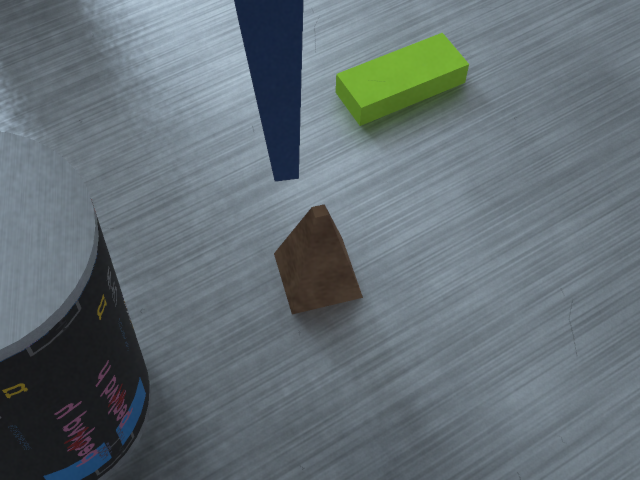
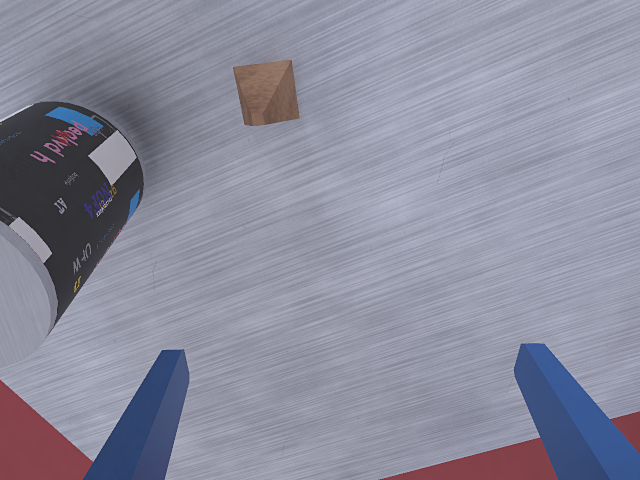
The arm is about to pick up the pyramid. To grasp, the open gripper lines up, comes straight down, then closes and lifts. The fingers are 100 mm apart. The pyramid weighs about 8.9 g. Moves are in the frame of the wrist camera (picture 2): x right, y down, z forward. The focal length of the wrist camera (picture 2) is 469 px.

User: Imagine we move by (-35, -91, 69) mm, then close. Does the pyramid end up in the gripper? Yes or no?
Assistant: Yes

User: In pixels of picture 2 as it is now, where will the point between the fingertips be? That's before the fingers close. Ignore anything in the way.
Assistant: (264, 118)

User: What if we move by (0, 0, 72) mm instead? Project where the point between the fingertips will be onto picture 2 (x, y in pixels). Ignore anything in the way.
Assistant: (341, 319)

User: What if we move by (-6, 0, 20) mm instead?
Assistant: (332, 344)

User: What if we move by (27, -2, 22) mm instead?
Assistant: (425, 337)

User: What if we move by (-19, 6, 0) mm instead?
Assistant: (288, 377)

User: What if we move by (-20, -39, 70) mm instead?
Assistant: (297, 233)

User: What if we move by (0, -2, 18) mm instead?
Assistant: (348, 341)

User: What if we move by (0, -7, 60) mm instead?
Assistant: (342, 306)
